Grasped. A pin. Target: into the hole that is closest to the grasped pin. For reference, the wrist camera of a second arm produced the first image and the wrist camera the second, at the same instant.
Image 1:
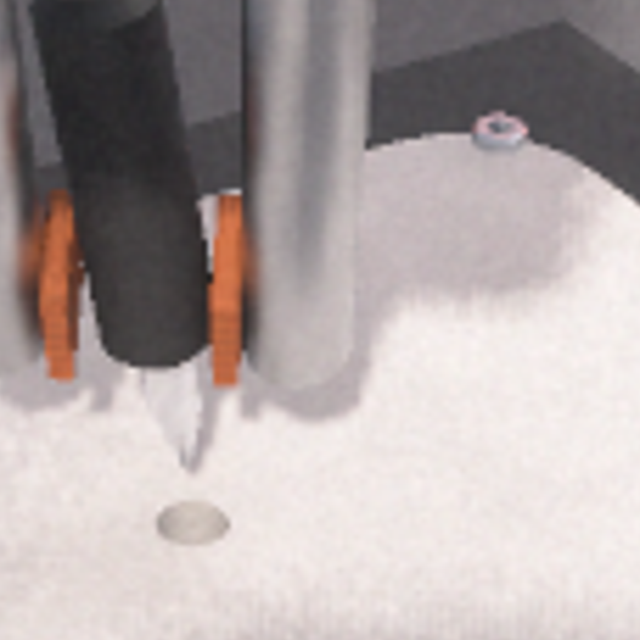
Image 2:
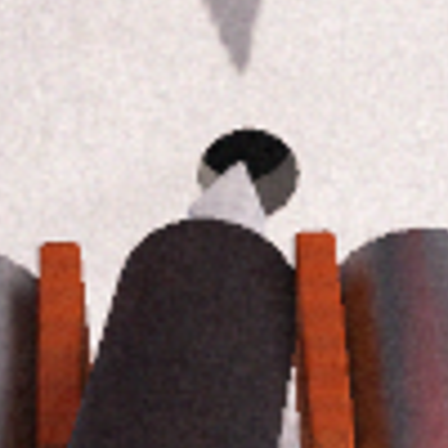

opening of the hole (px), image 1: (192,523)
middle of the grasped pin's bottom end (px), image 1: (187,466)
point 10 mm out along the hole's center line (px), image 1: (193,441)
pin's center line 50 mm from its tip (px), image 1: (100,28)
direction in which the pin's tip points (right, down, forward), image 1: [0.19, 0.77, 0.61]
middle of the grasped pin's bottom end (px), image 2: (239,167)
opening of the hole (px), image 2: (248,175)
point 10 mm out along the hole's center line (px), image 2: (254,238)
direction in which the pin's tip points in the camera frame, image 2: [0.11, -0.49, 0.86]
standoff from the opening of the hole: 4.8 mm
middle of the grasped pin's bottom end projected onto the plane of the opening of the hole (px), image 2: (236,138)
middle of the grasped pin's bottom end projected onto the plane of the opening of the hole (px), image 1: (186,505)
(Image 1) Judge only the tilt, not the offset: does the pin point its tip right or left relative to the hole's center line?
right
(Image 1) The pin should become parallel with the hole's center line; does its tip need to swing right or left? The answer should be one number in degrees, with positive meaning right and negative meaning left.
-9
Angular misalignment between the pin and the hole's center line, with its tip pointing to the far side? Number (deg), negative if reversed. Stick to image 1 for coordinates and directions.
+3
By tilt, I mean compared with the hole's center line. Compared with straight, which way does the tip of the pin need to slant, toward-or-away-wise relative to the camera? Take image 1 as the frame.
Toward the camera
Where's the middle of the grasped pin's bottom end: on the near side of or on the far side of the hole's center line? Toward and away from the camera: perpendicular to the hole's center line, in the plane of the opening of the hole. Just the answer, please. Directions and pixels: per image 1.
far side
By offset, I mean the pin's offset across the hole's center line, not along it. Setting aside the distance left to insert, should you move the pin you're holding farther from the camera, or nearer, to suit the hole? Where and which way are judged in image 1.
Nearer
